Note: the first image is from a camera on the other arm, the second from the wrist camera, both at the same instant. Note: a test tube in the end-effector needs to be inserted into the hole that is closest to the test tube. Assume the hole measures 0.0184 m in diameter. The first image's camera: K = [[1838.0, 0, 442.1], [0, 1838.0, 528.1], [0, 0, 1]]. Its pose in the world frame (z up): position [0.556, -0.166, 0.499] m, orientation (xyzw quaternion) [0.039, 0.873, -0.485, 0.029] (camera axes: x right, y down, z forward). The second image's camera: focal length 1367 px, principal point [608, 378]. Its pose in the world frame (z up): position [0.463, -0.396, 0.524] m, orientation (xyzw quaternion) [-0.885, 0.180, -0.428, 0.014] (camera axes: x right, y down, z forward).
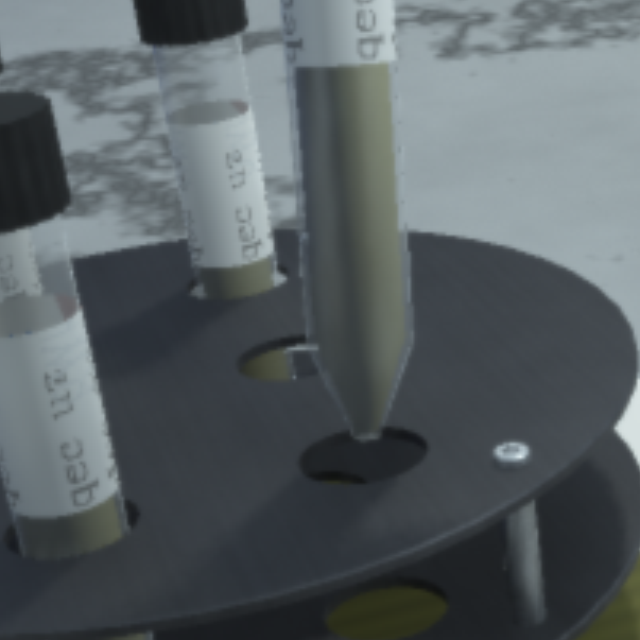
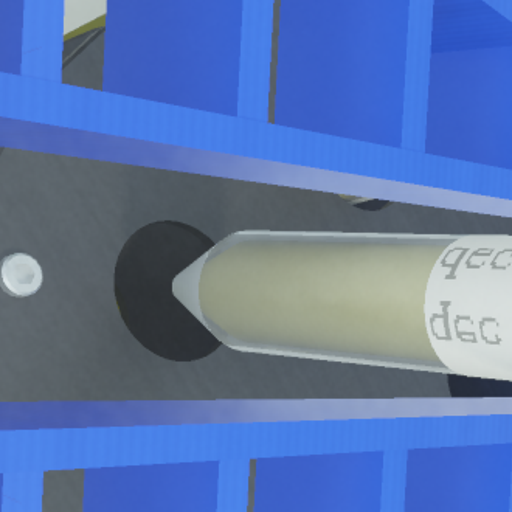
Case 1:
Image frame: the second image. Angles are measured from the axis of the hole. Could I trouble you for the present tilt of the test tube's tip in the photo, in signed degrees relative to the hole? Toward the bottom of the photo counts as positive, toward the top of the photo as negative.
-10.8°

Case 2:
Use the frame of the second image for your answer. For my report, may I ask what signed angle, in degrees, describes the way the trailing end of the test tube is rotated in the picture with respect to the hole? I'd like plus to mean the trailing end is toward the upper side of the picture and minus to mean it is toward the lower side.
-10.8°

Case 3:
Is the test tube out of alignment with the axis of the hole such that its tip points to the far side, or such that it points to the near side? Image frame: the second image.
far side

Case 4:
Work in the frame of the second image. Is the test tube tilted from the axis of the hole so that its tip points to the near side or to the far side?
far side

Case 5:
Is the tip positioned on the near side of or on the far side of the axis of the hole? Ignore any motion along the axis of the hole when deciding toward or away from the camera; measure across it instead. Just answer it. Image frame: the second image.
near side

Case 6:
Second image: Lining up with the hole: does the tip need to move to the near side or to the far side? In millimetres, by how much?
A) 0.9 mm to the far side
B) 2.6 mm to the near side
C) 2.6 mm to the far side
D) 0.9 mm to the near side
A
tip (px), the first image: [367, 437]
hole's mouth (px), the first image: [363, 454]
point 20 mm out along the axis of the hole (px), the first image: [343, 321]
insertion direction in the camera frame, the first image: [0.11, 0.88, 0.46]
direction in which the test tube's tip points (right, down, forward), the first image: [0.06, 0.95, 0.29]
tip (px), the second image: [184, 286]
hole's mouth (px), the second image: [177, 291]
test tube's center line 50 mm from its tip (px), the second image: [471, 305]
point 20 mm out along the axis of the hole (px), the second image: [277, 265]
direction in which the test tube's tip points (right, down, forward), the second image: [-0.79, -0.08, 0.61]
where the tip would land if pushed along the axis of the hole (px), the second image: [171, 290]
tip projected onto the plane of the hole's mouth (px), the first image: [369, 455]
